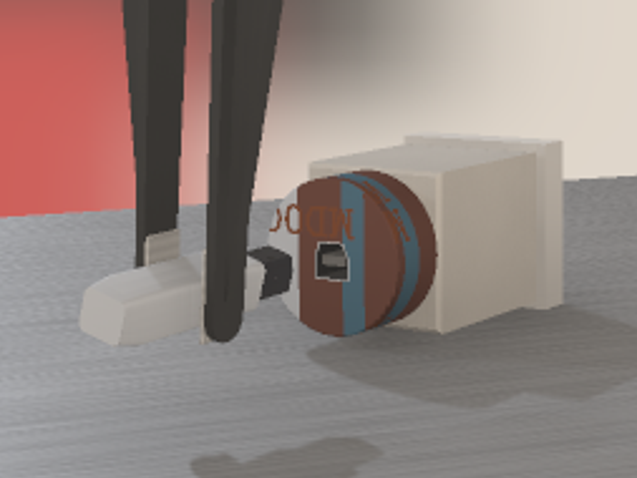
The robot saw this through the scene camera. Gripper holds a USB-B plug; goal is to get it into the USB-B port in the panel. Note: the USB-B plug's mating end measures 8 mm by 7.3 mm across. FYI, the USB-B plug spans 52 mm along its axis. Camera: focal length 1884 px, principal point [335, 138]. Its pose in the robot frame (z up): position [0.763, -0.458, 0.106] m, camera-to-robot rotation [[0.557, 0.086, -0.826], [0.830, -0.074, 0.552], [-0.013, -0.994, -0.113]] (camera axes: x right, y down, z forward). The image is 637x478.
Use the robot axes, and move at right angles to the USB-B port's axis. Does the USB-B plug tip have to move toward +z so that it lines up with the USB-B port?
no
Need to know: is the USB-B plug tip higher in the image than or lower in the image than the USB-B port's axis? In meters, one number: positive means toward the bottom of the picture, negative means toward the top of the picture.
-0.002
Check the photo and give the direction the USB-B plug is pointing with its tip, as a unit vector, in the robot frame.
[-0.37, 0.93, 0.01]
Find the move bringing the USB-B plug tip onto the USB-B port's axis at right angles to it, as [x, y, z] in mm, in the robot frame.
[-14.5, -5.5, -6.5]
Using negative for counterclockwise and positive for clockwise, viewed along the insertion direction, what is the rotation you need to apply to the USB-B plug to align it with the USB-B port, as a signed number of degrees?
-16°
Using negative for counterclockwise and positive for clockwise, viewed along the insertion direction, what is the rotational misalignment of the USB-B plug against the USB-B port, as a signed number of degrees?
+16°
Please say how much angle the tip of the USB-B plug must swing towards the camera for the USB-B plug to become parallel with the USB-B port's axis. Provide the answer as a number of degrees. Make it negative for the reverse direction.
0
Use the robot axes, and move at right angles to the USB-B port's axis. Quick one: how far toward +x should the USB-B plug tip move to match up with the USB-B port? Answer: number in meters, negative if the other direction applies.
-0.015
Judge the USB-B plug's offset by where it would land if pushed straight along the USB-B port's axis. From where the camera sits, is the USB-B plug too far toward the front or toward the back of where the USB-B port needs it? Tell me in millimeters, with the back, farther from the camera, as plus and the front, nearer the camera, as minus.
-17 mm
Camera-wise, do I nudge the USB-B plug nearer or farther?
farther
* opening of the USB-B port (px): [331, 261]
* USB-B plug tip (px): [277, 267]
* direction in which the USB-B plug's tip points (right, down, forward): [0.57, -0.11, 0.81]
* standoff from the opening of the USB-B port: 0.040 m
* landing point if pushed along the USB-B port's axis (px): [389, 238]
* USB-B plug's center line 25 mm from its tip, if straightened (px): [196, 287]
